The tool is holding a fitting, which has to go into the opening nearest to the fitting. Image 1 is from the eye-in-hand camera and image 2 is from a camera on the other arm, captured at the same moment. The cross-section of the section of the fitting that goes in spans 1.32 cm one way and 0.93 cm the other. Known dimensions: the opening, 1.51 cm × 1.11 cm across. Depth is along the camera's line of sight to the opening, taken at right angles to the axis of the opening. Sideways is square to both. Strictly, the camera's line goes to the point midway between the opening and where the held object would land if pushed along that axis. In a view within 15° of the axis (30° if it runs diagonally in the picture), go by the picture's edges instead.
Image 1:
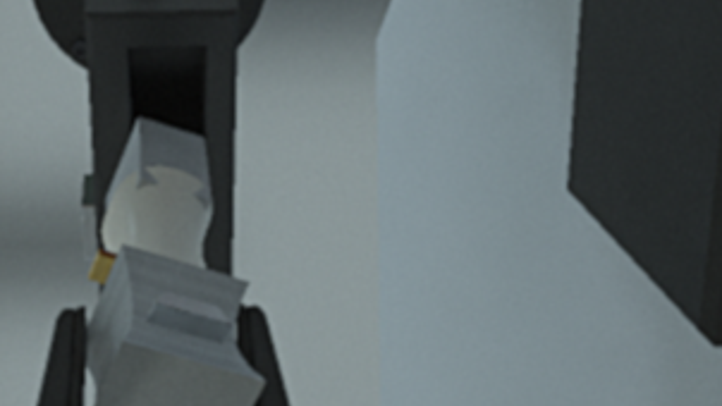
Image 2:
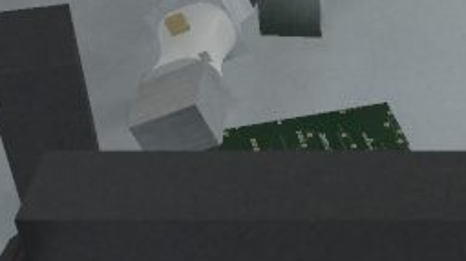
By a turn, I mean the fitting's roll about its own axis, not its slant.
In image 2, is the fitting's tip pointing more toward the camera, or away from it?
toward
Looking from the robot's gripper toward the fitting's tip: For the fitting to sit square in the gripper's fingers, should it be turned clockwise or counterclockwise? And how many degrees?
21 degrees counterclockwise
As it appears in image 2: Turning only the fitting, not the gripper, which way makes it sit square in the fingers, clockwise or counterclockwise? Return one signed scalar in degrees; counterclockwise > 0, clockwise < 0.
-21
